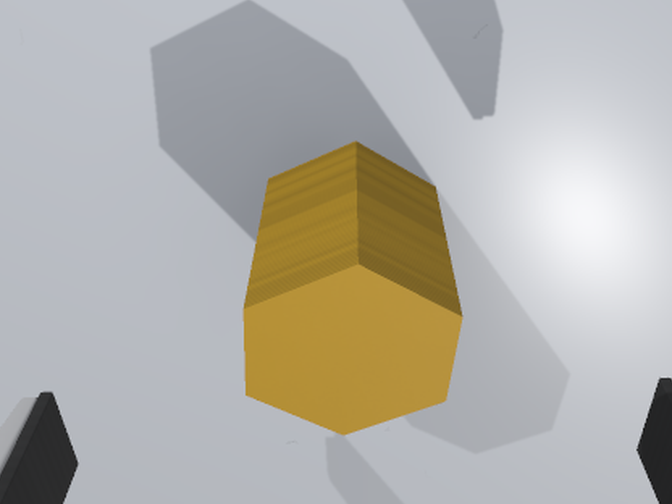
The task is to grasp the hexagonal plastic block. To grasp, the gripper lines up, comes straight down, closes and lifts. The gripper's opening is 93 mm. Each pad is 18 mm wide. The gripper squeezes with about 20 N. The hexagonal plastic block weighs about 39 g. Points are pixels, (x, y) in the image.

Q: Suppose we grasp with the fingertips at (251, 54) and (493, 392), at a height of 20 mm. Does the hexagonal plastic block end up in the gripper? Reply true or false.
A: true
